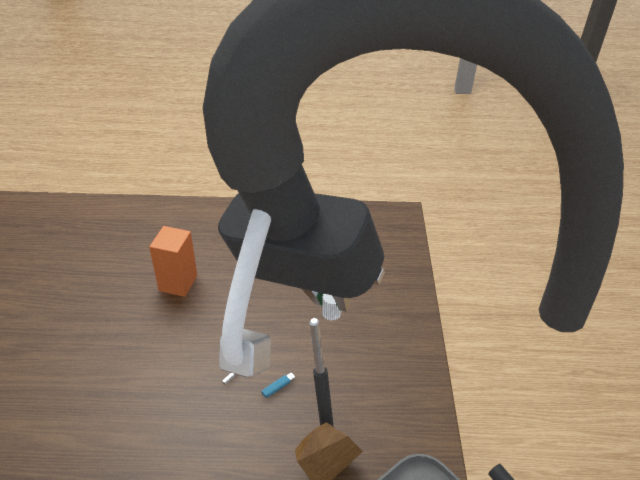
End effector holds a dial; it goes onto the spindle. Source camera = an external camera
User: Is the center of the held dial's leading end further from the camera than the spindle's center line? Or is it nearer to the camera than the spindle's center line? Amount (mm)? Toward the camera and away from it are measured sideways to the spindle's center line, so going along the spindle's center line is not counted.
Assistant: nearer, 4 mm
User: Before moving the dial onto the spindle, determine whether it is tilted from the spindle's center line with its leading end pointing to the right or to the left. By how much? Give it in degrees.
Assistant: left, 6 degrees
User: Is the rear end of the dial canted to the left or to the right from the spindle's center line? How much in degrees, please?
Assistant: right, 6 degrees
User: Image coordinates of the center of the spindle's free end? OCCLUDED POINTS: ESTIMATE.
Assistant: x=314, y=320
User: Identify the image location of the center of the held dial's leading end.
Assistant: x=331, y=313
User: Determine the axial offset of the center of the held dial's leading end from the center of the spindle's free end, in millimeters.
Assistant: 11 mm
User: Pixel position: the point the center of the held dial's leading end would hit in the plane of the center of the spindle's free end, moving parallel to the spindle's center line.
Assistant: x=332, y=322
